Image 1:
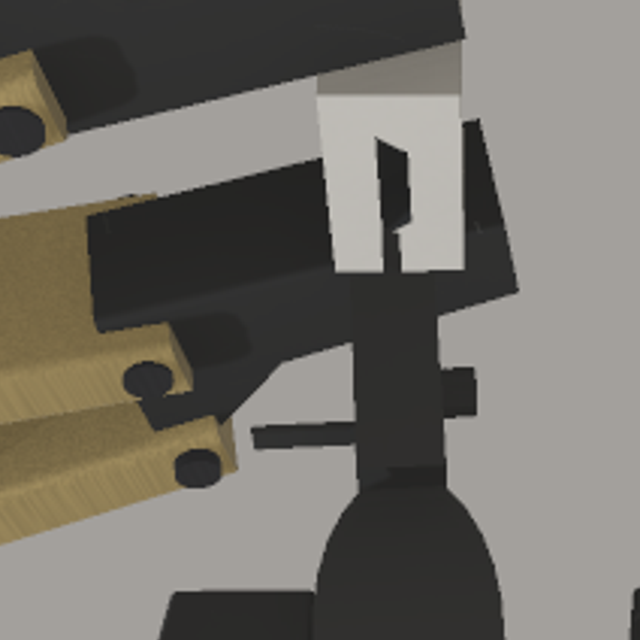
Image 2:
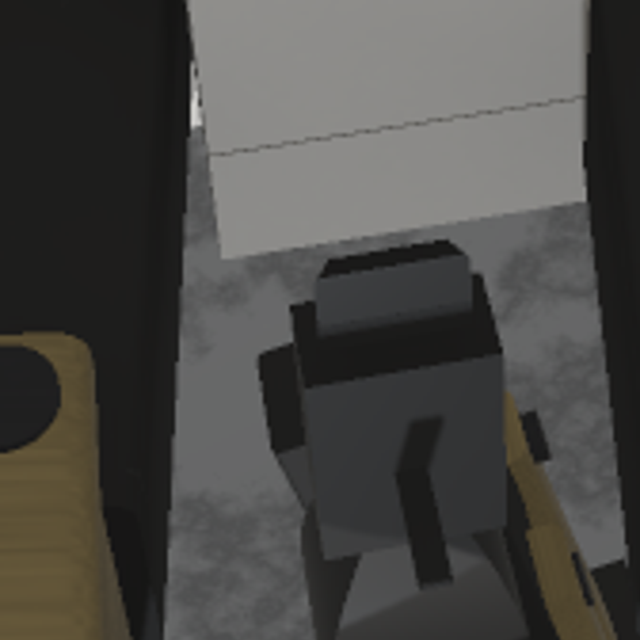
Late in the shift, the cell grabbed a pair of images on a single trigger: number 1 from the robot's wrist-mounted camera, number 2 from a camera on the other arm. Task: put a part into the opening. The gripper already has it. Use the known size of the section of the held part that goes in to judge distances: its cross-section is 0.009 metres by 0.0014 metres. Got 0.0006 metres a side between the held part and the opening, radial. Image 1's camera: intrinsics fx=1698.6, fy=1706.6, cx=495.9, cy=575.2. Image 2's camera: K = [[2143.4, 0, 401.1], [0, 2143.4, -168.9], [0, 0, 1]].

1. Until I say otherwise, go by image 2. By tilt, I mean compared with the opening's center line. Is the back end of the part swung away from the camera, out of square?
Yes
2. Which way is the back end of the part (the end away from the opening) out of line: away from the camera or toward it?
Away from the camera
